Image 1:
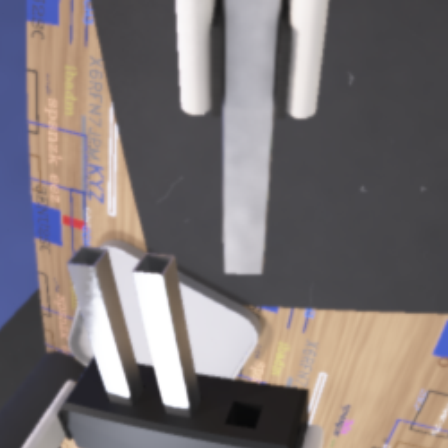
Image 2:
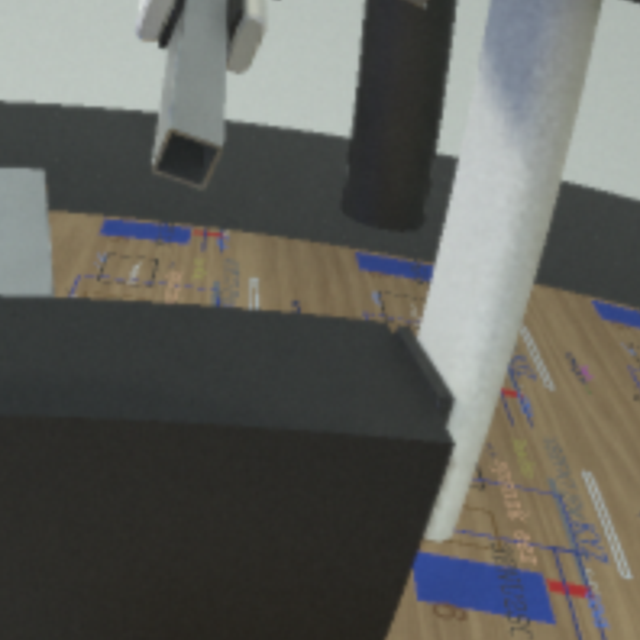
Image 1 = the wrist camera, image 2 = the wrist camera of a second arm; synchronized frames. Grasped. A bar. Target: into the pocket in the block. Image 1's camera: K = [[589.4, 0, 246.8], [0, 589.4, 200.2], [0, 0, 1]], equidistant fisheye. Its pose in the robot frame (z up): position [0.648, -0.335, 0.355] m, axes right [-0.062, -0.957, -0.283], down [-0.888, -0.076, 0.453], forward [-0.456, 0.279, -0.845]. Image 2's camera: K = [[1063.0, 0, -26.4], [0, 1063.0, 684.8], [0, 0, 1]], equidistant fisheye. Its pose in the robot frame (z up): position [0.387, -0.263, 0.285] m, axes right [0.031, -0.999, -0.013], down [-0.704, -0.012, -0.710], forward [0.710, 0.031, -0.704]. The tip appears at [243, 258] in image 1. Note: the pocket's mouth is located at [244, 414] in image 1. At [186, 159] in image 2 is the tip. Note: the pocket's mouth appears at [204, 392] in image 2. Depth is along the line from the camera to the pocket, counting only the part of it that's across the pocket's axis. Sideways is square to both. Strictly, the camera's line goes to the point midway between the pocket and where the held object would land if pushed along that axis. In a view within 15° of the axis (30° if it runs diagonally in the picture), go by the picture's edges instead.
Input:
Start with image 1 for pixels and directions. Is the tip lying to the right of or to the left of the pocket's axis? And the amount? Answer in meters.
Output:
Right, 0.0048 m
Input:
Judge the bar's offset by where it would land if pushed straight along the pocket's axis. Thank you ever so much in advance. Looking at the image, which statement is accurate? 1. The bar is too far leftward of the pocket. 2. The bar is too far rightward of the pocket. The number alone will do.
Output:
2
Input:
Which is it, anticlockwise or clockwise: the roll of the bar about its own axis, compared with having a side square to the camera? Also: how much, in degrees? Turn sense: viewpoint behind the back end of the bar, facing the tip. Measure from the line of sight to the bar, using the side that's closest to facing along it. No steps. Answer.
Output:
0 degrees
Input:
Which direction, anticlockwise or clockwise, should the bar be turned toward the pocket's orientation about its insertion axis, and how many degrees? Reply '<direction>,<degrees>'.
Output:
clockwise,13
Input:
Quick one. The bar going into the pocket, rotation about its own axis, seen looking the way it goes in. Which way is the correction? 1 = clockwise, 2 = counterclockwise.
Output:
1
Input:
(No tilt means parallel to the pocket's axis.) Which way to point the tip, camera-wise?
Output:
Toward the camera.
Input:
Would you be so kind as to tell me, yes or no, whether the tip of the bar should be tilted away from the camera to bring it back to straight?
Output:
No
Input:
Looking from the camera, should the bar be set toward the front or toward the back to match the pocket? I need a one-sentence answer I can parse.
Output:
It should be set toward the back.
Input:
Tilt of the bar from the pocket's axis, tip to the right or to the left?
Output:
Left
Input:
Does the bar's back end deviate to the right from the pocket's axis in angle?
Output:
Yes
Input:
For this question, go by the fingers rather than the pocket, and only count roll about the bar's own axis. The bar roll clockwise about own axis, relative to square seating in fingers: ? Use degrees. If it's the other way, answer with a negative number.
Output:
0
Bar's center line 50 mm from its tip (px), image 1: [249, 98]
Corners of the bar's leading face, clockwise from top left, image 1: [225, 243], [263, 244], [263, 274], [223, 273]
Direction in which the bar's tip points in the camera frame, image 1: [-0.02, 0.71, 0.71]
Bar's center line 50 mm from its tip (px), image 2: [197, 39]
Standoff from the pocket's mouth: 0.0704 m
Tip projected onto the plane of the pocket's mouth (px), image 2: [270, 358]
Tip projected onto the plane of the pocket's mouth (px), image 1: [260, 429]
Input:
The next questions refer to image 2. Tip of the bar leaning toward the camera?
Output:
No
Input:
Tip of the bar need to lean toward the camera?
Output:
Yes
